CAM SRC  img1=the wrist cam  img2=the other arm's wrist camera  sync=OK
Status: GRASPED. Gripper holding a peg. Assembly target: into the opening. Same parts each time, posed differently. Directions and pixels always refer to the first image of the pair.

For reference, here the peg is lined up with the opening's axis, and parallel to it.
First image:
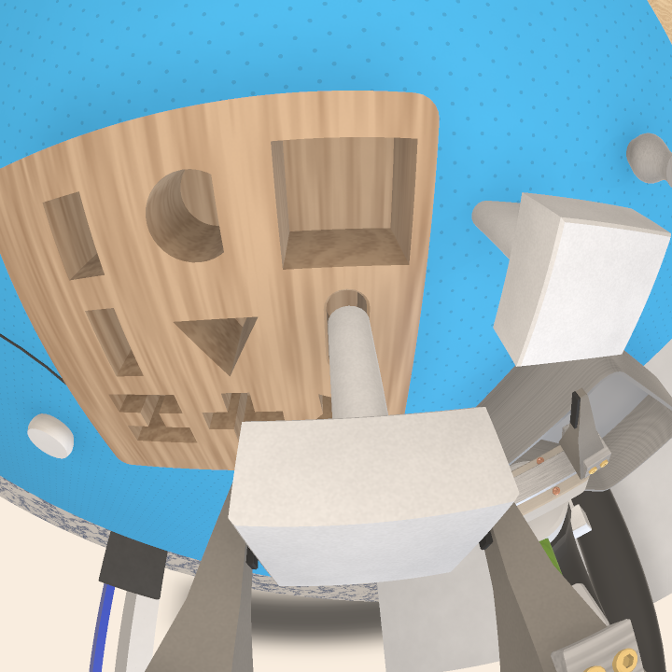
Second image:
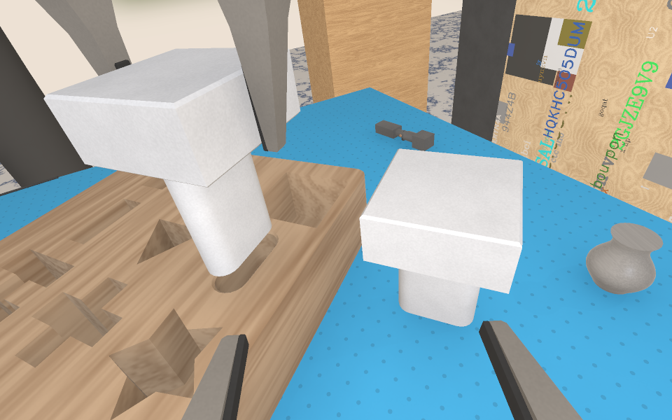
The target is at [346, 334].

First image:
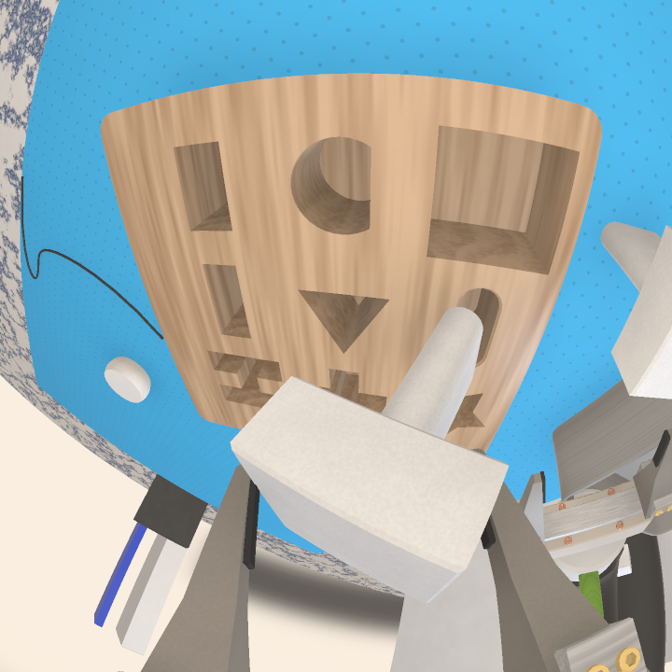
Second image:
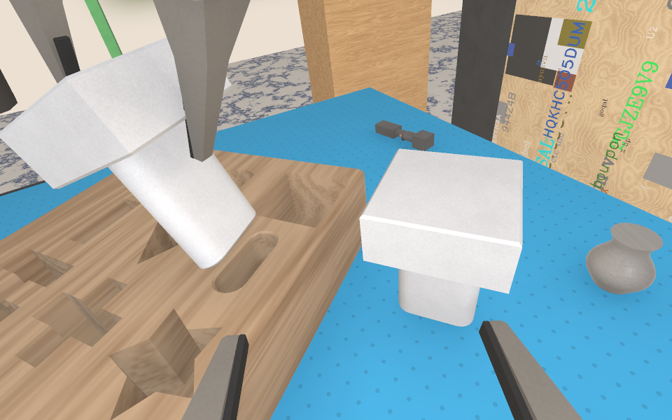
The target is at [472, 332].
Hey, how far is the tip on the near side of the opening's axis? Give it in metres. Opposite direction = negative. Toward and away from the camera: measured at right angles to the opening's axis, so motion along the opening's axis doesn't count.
0.002
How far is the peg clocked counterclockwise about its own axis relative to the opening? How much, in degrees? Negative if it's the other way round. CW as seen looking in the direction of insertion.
4
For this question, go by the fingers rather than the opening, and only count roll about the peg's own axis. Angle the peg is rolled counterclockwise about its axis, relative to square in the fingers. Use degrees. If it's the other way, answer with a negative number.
7
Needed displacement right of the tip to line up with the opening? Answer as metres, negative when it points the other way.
0.006
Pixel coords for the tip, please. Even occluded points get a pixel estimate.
[459, 348]
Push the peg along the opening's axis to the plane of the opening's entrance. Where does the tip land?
[458, 329]

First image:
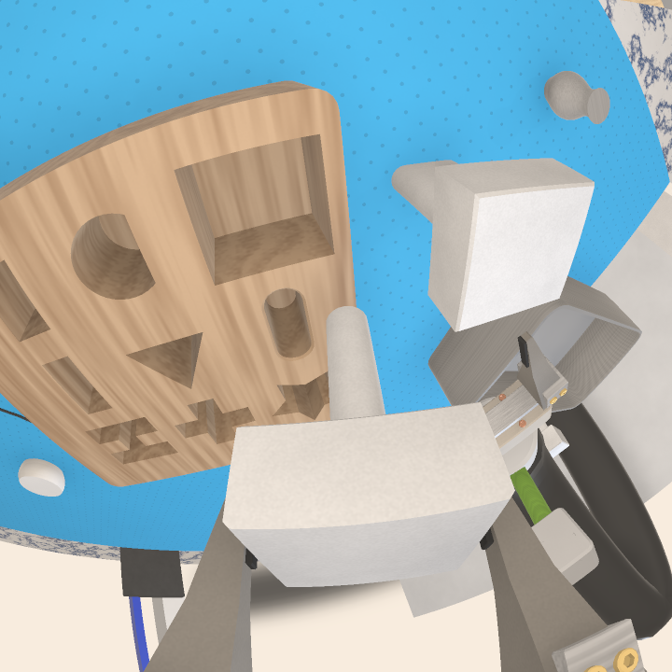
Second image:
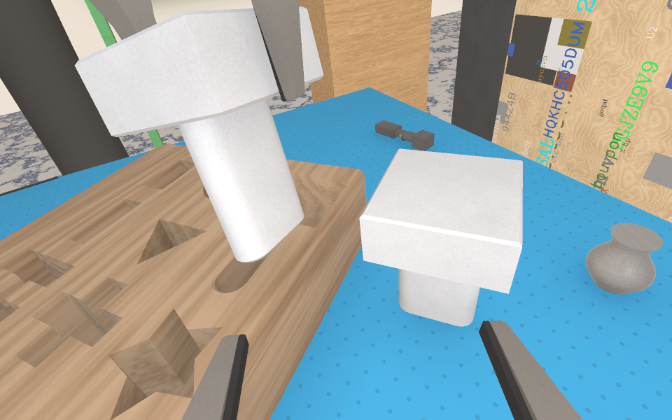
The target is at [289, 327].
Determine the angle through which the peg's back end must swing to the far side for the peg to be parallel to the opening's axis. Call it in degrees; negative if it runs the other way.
9
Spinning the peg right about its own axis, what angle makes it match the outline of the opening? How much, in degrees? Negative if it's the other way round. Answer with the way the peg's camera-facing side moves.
-2
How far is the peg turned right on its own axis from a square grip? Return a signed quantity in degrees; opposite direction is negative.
-4
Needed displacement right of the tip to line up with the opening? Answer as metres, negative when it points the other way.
-0.019
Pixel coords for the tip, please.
[348, 346]
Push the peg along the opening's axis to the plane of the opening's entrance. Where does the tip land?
[335, 314]

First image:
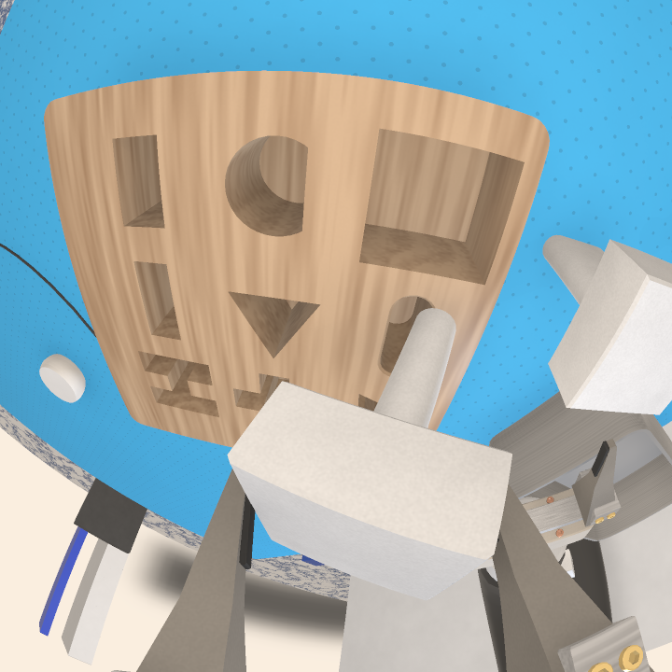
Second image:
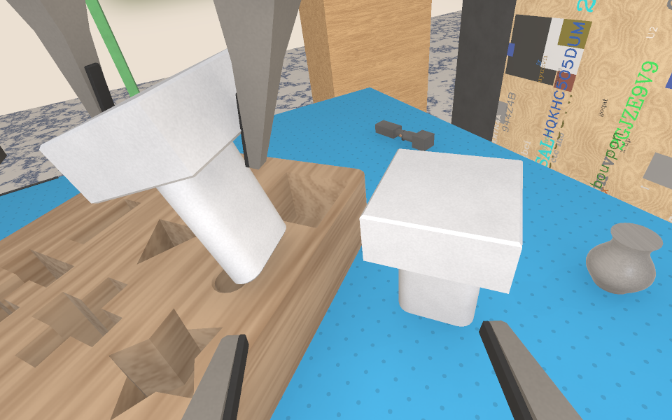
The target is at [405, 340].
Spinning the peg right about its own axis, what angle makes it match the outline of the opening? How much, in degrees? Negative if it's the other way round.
6
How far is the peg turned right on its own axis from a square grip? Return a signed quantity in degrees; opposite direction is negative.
0
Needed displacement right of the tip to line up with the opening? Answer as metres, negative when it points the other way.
-0.009
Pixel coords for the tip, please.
[431, 349]
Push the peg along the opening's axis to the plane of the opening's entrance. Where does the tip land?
[429, 340]

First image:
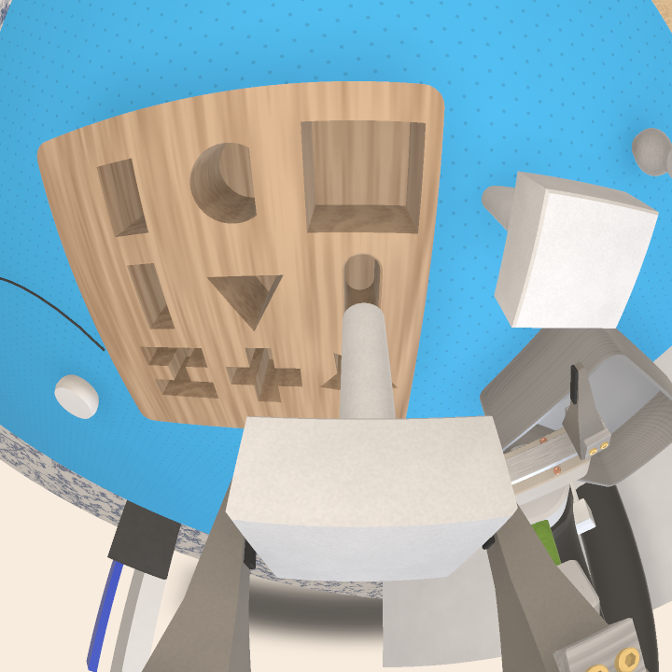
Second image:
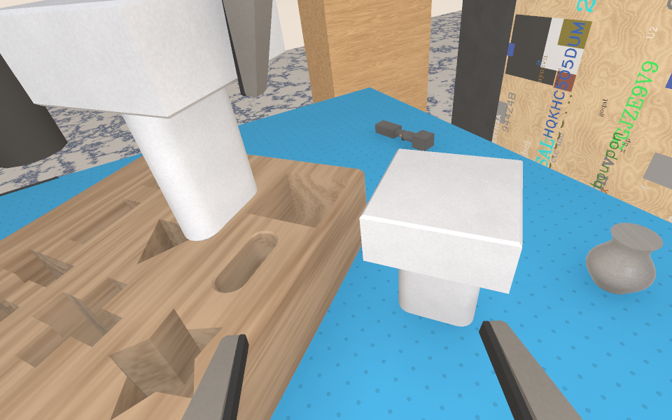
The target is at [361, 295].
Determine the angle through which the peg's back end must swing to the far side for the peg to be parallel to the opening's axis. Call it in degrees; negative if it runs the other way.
-1
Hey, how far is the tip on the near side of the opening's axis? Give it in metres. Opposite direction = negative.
-0.002
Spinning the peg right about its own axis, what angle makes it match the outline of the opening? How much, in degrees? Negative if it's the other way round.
0
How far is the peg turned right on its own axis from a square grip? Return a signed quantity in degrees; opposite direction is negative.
0
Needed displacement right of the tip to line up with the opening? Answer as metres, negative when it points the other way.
0.000
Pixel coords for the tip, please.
[362, 343]
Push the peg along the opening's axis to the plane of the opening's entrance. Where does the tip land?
[361, 299]

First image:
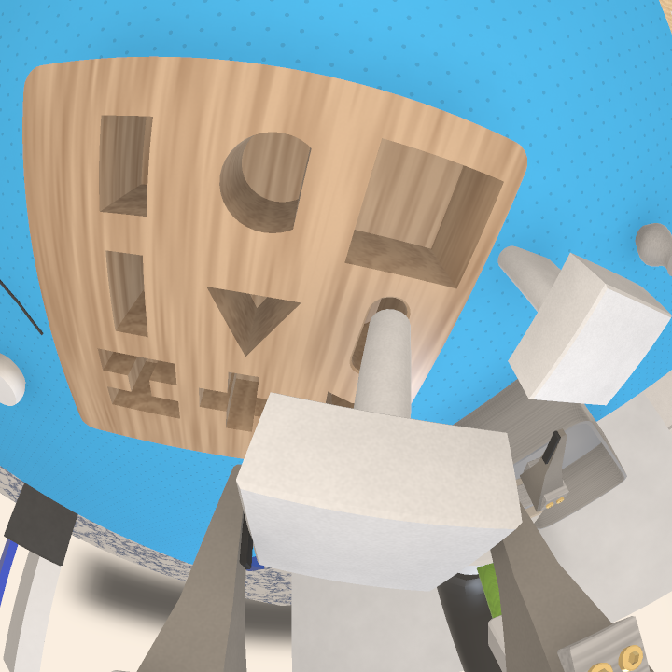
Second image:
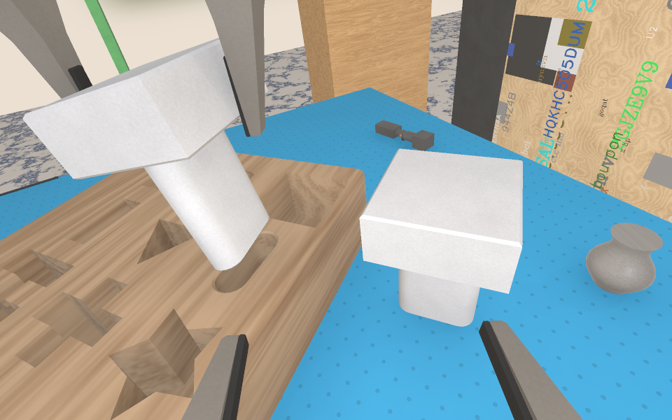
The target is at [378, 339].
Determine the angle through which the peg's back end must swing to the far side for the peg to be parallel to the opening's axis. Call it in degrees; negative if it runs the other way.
4
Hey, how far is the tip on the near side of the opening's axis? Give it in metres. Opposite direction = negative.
0.002
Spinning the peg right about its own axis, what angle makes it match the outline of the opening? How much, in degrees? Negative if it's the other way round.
8
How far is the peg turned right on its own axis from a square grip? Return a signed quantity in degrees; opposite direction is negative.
8
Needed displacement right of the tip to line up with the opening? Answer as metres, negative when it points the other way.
-0.001
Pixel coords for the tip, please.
[383, 349]
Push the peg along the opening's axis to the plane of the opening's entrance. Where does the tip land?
[380, 334]
